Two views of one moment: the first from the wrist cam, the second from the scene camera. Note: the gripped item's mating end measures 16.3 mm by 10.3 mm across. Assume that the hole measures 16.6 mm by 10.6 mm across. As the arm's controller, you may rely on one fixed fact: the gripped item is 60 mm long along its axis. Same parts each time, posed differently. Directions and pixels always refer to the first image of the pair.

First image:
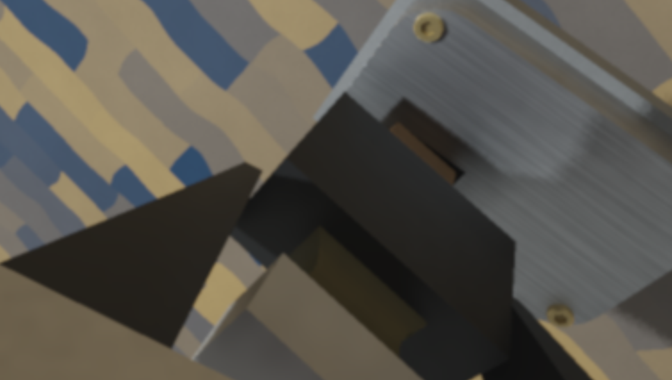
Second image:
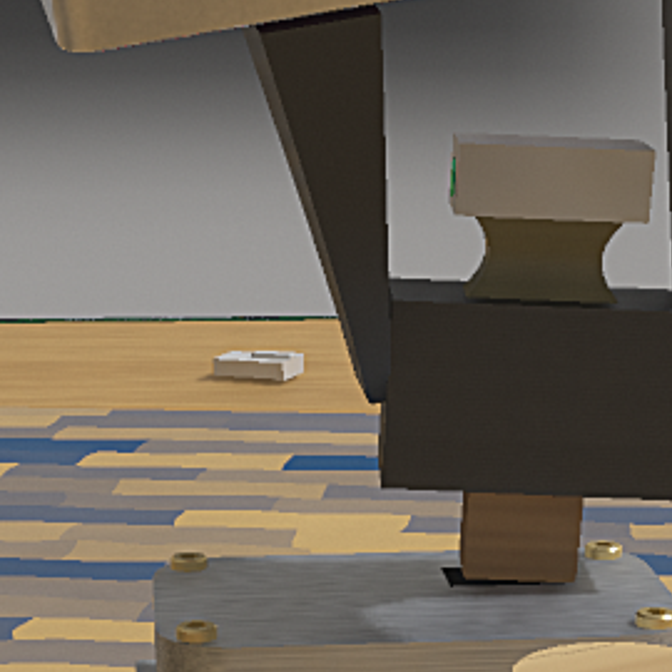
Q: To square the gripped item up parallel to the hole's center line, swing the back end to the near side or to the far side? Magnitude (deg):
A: 2.0° to the far side

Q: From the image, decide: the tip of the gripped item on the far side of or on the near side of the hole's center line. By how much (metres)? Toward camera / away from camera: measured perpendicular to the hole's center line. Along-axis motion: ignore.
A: 0.0008 m to the near side

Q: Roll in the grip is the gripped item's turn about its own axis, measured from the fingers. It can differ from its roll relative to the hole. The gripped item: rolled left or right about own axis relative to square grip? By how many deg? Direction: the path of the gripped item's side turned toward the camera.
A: 10.4° right

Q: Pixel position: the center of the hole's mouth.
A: (419,164)

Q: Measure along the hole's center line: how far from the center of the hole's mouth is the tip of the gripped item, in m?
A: 0.0006 m

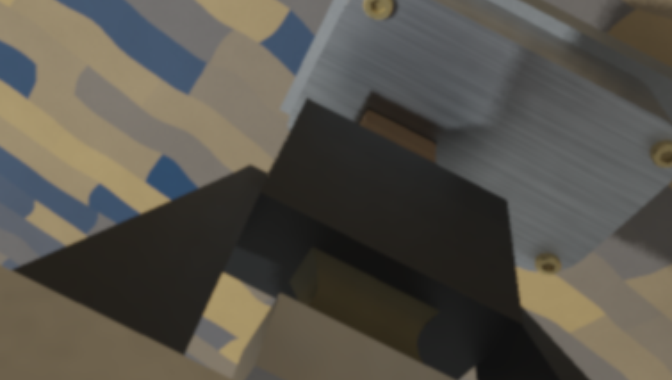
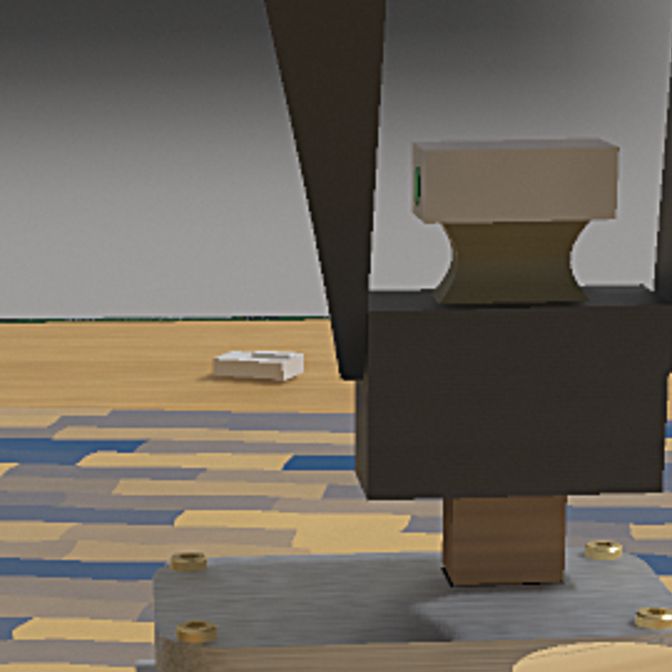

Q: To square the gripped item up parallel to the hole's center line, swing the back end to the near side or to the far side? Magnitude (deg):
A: 0.0°

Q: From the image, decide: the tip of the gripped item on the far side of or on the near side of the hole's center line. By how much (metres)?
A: 0.0000 m

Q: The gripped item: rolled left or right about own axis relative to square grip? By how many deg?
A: 0.0°

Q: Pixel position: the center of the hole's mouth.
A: (391,141)

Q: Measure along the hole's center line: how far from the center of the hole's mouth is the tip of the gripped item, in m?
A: 0.0002 m
